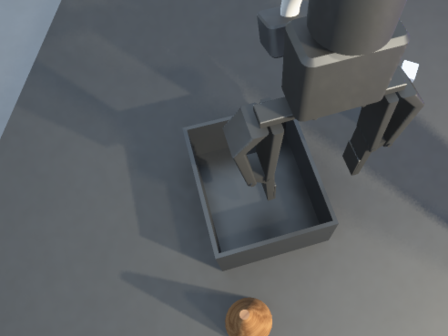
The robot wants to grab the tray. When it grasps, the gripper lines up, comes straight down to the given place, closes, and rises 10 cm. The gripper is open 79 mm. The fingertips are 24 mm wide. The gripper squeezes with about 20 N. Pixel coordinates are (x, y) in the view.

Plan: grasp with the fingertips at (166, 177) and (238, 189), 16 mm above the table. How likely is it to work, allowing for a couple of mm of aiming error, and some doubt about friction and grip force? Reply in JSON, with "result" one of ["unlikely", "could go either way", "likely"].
{"result": "likely"}
